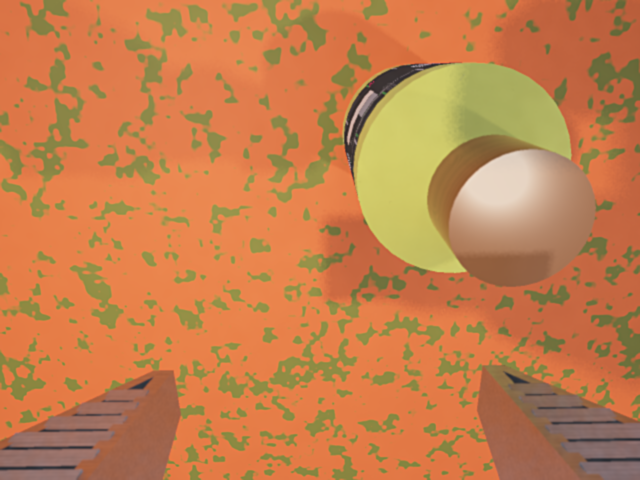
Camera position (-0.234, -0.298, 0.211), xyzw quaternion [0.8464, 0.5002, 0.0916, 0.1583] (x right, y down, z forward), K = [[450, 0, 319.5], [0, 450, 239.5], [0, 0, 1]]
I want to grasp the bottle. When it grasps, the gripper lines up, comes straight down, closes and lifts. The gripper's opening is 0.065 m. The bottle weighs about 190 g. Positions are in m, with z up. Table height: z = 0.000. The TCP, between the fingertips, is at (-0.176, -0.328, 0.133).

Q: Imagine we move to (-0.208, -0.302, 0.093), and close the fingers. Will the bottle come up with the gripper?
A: No

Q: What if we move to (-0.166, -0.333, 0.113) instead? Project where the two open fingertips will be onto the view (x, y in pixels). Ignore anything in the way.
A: (207, 378) and (453, 374)

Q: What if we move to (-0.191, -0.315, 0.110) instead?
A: (211, 268) and (473, 263)

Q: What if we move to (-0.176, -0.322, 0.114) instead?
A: (216, 334) and (474, 330)
